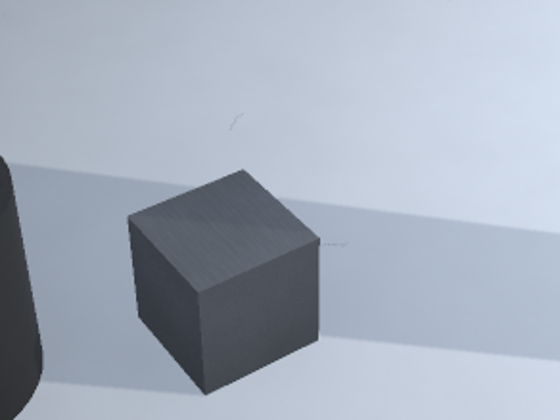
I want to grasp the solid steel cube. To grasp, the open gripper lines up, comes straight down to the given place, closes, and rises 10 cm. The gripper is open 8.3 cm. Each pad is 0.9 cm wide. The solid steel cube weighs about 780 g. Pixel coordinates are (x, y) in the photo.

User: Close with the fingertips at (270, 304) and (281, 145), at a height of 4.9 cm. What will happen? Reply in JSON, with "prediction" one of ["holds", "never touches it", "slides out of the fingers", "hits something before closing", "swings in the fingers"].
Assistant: {"prediction": "never touches it"}
